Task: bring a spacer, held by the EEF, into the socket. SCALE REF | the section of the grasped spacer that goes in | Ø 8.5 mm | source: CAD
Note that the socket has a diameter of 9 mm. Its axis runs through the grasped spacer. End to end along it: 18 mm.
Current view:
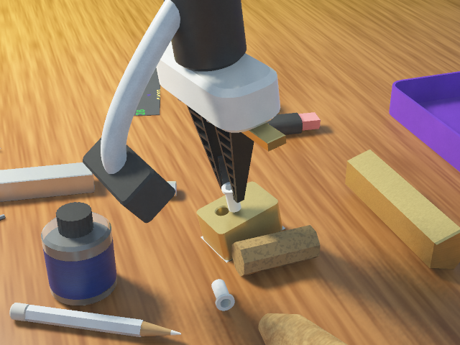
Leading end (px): (234, 208)
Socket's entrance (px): (222, 210)
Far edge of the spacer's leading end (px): (233, 204)
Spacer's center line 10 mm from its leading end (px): (232, 196)
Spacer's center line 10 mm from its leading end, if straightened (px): (232, 196)
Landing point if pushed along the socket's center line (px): (235, 211)
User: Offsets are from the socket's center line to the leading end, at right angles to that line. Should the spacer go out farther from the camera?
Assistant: Yes
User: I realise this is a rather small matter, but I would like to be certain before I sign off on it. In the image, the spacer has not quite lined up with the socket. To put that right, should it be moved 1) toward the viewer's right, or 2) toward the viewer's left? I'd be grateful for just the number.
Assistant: 2
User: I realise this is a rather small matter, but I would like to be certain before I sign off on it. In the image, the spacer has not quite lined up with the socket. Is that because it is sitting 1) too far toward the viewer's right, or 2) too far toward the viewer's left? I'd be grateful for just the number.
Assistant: 1
